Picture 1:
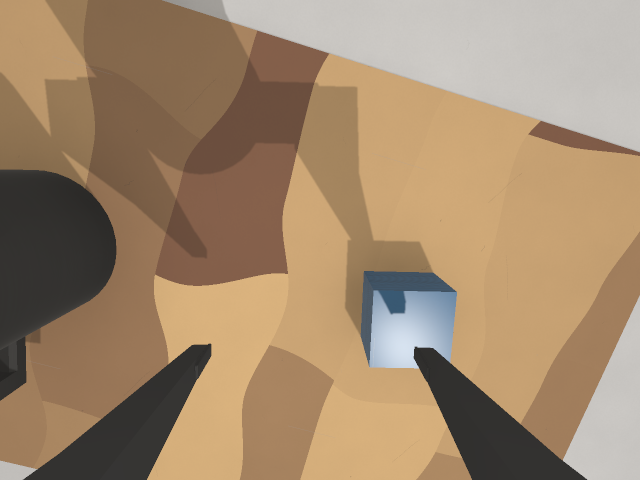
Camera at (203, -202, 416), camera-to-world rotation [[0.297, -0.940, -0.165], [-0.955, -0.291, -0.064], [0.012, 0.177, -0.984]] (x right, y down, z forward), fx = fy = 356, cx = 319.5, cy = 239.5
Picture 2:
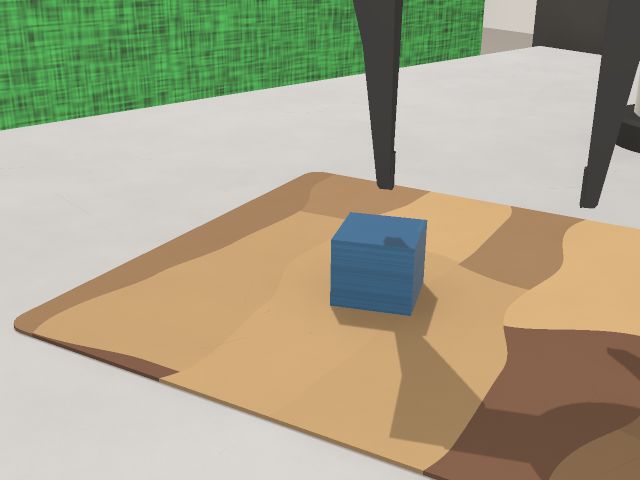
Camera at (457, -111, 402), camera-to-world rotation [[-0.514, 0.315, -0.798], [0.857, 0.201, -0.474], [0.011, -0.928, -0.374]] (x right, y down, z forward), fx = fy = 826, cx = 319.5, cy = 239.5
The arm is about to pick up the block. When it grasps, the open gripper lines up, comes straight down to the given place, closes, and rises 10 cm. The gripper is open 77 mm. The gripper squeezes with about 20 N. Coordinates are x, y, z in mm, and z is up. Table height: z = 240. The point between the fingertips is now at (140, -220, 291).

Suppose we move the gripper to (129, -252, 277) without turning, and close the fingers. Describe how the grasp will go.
The fingers miss it, and close on air.

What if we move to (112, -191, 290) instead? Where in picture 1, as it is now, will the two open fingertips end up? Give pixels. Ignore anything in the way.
(121, 392) and (319, 394)

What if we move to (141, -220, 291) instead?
(212, 347) and (415, 349)

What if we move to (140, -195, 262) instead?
(175, 304) and (345, 307)

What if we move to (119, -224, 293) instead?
(205, 402) and (405, 404)

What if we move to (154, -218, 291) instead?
(216, 314) and (421, 317)

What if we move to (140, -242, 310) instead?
(258, 395) and (490, 397)

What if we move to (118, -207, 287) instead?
(169, 385) and (363, 387)
